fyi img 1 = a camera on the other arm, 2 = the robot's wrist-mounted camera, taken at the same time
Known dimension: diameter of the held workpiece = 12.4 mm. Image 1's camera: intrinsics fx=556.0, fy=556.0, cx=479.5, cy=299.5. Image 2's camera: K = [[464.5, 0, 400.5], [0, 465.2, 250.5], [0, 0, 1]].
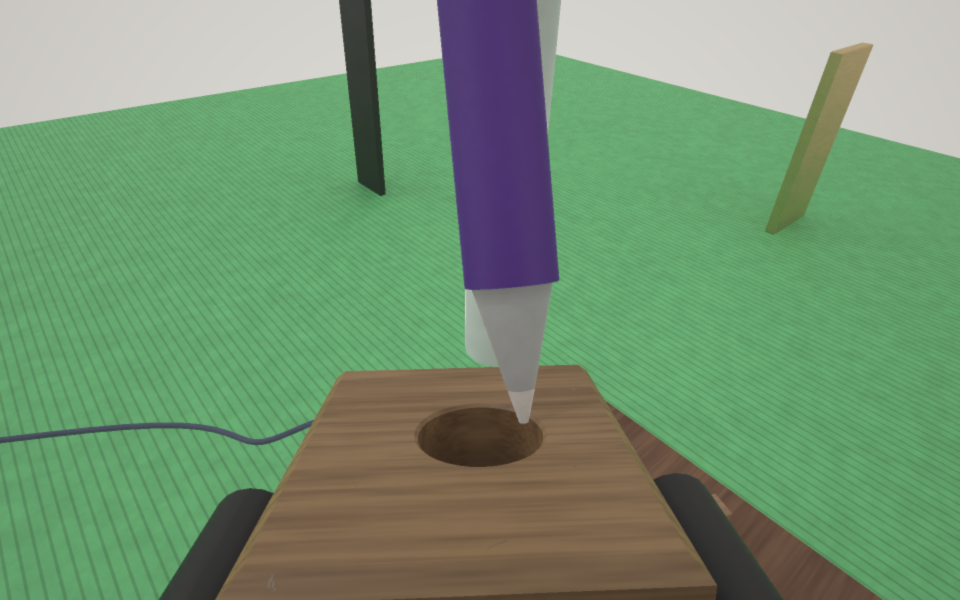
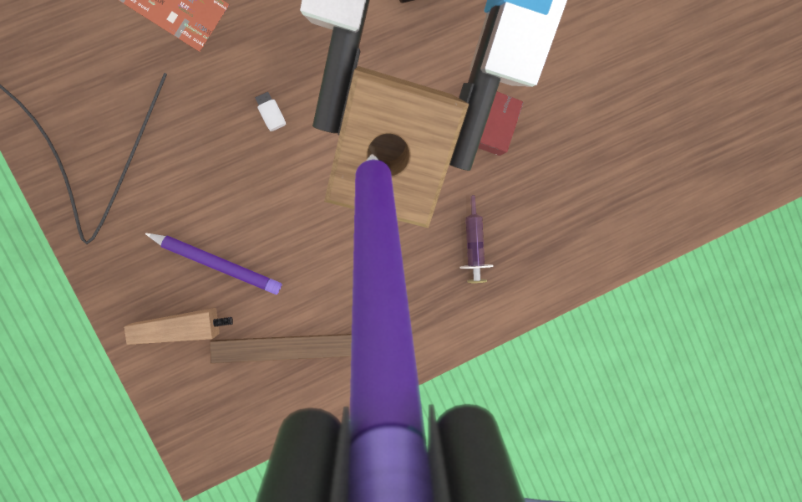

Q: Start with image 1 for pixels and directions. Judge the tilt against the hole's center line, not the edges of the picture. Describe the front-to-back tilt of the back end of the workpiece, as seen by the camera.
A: Leaning away from the camera

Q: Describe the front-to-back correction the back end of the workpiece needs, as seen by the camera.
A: Leaning toward the camera

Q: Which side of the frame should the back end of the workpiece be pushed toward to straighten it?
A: Right

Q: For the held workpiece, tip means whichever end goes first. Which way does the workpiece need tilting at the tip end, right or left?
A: Left

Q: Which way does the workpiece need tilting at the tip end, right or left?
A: Left

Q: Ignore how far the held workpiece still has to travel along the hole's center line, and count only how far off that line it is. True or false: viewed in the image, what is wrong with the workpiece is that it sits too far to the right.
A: True

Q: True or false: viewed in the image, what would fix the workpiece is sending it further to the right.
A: False

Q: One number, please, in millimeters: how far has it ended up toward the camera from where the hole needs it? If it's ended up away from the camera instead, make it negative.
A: -2.2 mm

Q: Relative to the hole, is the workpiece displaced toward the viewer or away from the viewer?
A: Away from the viewer

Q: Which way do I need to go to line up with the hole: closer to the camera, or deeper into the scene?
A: Closer to the camera.
